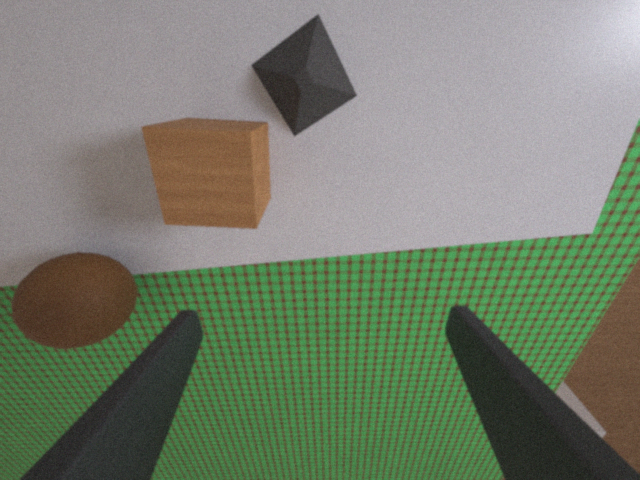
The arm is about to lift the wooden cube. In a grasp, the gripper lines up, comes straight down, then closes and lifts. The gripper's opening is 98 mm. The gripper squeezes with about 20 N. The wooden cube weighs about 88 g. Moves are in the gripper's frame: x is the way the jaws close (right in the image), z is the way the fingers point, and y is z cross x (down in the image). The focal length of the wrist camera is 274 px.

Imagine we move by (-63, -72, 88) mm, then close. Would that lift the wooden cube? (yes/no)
yes

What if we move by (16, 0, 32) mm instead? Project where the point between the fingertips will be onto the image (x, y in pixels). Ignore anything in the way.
(353, 272)

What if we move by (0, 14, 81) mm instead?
(322, 248)

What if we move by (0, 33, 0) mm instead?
(324, 374)

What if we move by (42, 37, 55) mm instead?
(389, 298)

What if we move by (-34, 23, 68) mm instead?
(270, 270)

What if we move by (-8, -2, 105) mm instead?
(310, 212)

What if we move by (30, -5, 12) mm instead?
(393, 289)

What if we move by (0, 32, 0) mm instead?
(324, 373)
